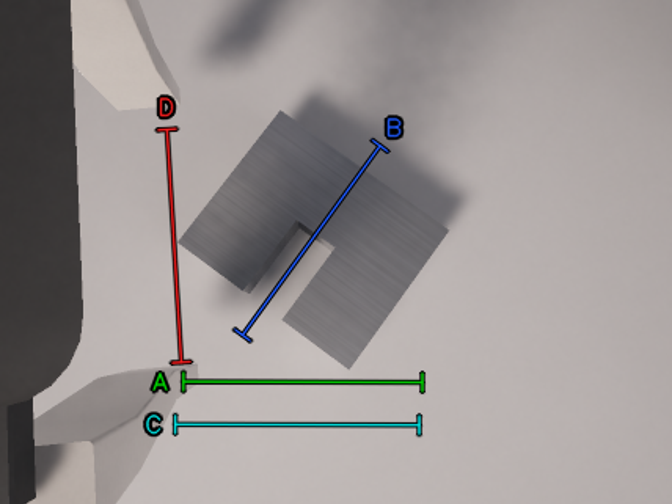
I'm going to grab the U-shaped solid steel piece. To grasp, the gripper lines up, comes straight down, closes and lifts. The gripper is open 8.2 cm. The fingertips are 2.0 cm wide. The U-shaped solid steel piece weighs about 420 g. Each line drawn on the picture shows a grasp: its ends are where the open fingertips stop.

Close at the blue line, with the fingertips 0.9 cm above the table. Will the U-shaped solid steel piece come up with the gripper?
Yes
